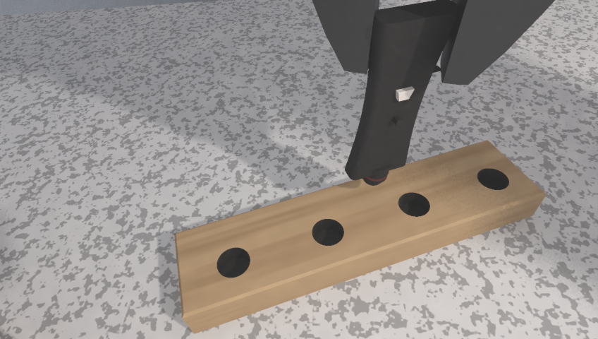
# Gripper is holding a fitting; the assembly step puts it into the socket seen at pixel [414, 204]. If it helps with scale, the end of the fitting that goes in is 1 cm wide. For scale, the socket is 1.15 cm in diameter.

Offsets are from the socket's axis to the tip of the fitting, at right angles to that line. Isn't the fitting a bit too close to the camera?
No

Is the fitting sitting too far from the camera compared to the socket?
Yes

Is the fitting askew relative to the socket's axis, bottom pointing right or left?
left

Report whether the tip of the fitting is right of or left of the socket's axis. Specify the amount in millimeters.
16.5 mm left

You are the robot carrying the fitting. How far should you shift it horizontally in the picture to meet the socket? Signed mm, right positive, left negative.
+16.5 mm
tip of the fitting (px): (372, 178)
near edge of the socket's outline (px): (412, 216)
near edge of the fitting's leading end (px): (370, 185)
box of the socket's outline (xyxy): [398, 192, 430, 216]
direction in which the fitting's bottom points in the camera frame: [-0.02, 0.66, 0.75]
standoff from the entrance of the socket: 7.8 mm
